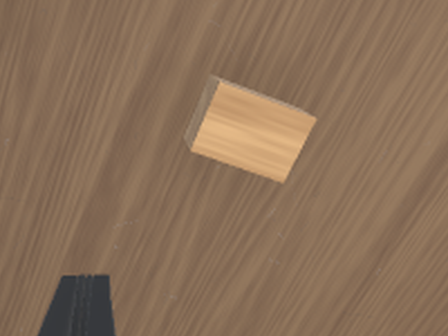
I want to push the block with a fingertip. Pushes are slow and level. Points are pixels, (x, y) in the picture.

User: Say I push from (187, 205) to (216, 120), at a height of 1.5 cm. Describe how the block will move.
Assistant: It slides, and turns clockwise by about 45° (seen from above).

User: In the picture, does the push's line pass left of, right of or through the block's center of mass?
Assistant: Left of it

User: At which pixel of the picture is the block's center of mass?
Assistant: (246, 128)
